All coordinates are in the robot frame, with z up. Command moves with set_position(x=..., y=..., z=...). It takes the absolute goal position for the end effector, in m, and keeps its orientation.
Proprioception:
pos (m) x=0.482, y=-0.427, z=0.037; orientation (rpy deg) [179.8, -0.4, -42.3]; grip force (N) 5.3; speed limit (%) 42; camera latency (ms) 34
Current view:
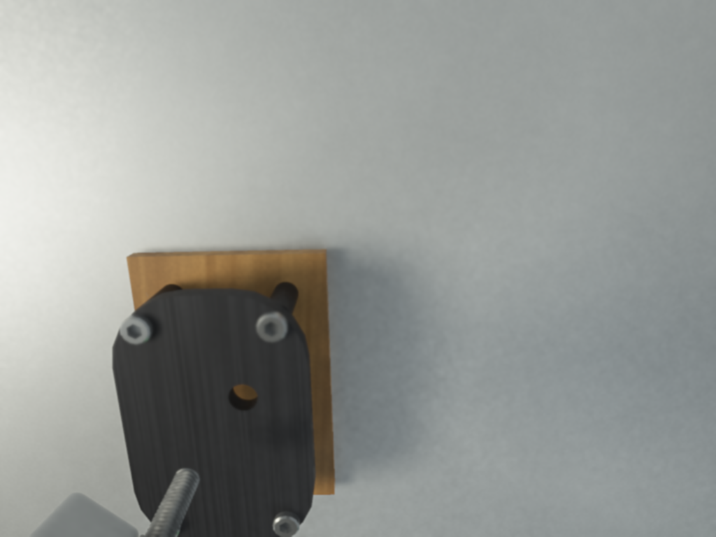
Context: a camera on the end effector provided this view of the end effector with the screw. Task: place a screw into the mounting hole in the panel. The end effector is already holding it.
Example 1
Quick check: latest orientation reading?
[179.8, -0.4, -42.3]

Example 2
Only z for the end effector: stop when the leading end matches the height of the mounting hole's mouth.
set_position(x=0.482, y=-0.427, z=0.027)
